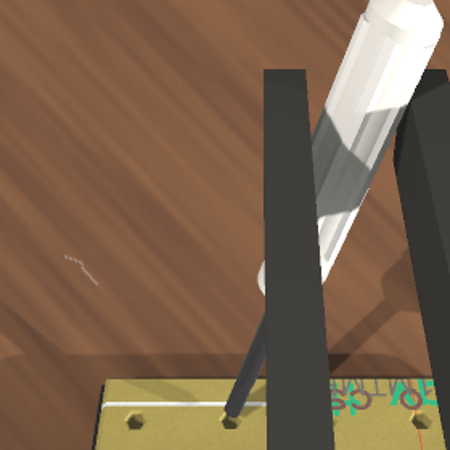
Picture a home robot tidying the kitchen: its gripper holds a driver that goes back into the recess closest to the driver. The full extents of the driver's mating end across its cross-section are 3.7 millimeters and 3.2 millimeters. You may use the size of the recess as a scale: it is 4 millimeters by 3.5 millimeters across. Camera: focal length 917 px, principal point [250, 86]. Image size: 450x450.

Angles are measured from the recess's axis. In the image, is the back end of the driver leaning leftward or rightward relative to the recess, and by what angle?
Rightward, 16°
